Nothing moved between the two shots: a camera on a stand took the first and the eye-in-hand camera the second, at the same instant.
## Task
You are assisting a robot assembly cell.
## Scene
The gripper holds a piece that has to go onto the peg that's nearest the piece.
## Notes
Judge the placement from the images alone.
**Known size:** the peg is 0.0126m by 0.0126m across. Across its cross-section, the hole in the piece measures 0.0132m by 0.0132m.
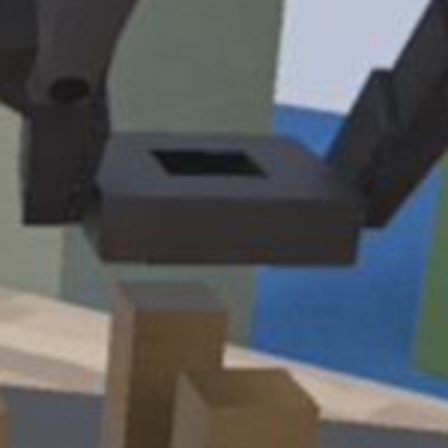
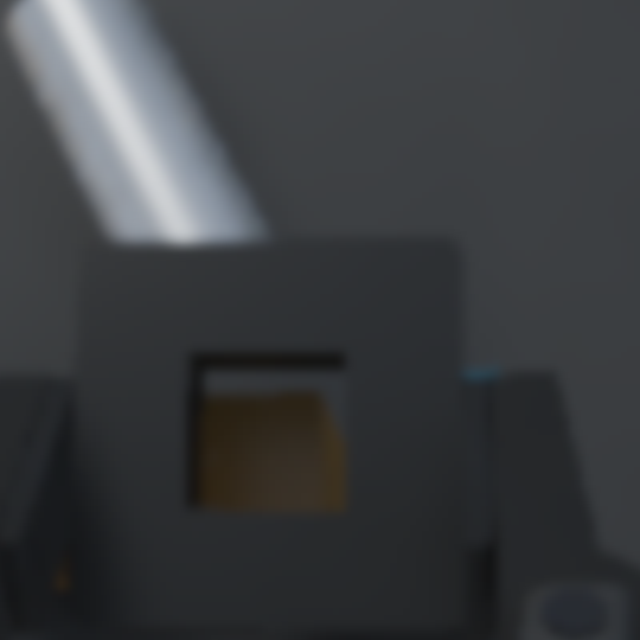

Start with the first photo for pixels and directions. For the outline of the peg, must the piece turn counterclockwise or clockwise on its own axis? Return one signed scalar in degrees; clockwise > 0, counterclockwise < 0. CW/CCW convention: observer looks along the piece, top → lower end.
-2

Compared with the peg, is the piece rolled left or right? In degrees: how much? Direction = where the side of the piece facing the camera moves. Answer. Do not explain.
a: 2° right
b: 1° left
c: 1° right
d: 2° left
d

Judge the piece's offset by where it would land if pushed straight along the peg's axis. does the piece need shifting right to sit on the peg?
no

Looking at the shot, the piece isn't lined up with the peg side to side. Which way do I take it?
Left

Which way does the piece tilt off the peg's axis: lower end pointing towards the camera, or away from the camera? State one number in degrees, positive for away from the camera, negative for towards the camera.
2

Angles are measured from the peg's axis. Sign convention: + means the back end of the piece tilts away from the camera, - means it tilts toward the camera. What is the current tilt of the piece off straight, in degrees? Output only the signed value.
-2

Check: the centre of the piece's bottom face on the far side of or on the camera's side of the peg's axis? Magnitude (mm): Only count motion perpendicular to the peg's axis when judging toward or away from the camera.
Far side, 0.6 mm

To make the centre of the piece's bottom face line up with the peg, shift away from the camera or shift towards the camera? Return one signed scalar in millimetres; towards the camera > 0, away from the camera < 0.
0.6
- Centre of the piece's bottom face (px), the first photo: (200, 227)
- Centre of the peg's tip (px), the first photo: (169, 294)
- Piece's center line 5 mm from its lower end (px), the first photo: (204, 190)
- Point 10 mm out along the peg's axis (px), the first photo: (176, 221)
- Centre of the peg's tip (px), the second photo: (254, 460)
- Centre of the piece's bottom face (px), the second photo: (277, 444)
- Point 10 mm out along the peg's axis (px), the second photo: (239, 441)
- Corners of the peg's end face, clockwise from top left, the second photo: (185, 395), (320, 390), (324, 525), (188, 530)
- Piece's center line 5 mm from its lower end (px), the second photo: (271, 436)
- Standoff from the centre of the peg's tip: 9.3 mm
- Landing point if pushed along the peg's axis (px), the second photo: (289, 462)
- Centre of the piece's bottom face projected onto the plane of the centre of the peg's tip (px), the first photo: (193, 295)

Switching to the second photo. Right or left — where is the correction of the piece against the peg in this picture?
Left

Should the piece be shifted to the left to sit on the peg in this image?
Yes
